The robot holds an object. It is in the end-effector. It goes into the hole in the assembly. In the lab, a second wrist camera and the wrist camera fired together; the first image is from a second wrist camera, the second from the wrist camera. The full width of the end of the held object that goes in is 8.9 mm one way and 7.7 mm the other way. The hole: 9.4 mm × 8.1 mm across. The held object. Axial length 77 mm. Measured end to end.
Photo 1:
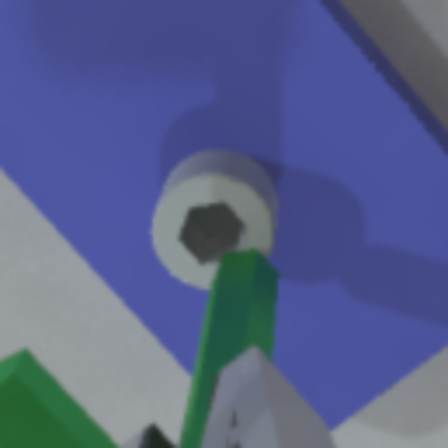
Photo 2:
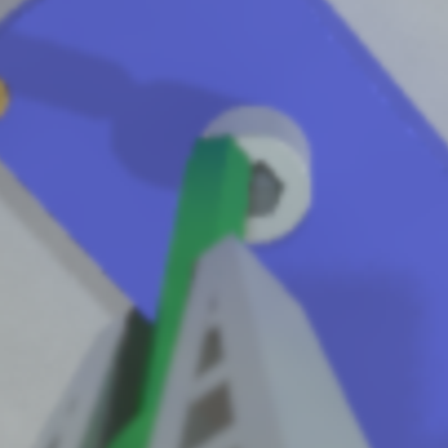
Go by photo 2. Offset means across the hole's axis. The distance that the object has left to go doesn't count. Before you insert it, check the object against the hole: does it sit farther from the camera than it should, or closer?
Closer

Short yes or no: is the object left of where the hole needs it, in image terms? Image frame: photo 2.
Yes

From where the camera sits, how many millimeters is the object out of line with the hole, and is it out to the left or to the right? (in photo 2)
4.8 mm, to the left

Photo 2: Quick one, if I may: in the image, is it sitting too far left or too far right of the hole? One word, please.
left
